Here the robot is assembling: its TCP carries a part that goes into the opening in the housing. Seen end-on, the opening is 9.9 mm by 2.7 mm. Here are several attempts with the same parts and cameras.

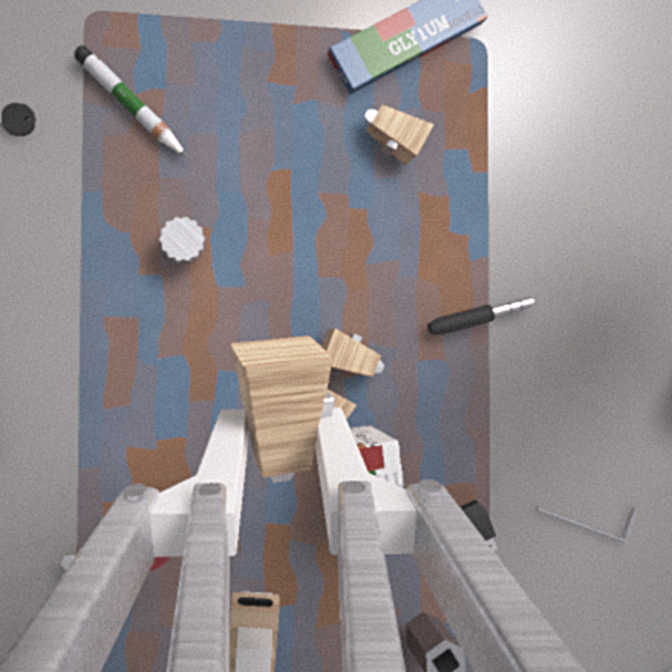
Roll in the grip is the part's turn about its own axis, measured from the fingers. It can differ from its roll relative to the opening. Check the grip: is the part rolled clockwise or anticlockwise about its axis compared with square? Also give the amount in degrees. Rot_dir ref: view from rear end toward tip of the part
15° anticlockwise

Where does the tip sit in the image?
[281, 480]

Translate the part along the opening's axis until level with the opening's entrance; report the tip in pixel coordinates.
[271, 603]

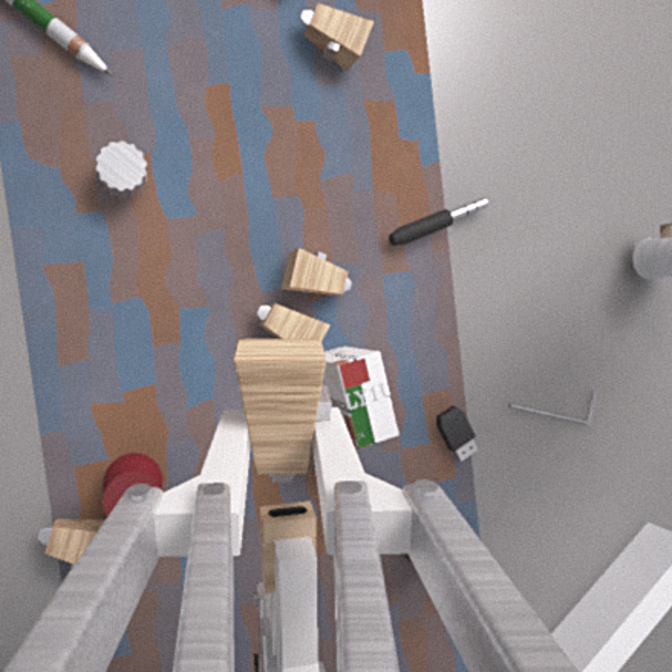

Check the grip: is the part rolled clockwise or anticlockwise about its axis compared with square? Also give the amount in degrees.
0°

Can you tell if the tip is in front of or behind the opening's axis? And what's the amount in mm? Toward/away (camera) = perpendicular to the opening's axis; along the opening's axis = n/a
6.8 mm behind

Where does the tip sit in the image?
[281, 480]

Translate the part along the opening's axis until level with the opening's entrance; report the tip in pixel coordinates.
[281, 496]

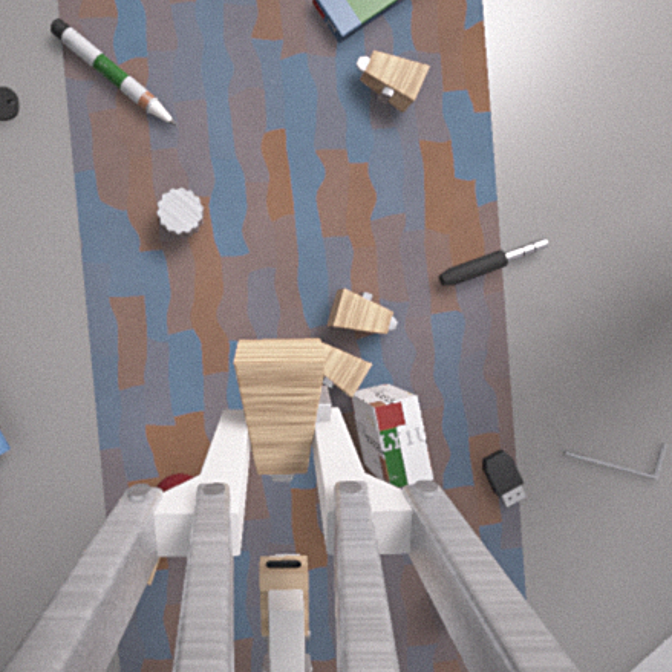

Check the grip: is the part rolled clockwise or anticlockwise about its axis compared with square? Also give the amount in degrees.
0°

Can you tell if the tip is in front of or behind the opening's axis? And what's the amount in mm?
0.0 mm

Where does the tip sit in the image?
[282, 480]

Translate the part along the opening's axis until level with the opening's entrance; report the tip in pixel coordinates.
[283, 564]
